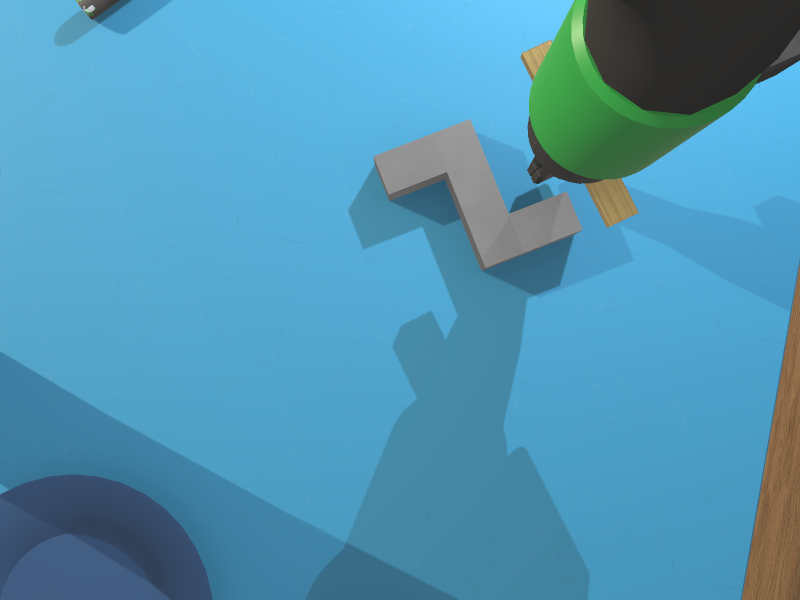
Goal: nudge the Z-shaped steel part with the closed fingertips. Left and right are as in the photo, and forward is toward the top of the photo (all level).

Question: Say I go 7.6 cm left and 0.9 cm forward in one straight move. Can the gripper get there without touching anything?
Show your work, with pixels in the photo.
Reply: Path of the gripper's tip: [547, 168] to [426, 153]
Height above the table: 1.1 cm to 1.1 cm
After 2.7 cm, a finger hits the Z-shaped steel part at [486, 161].
Answer: No.
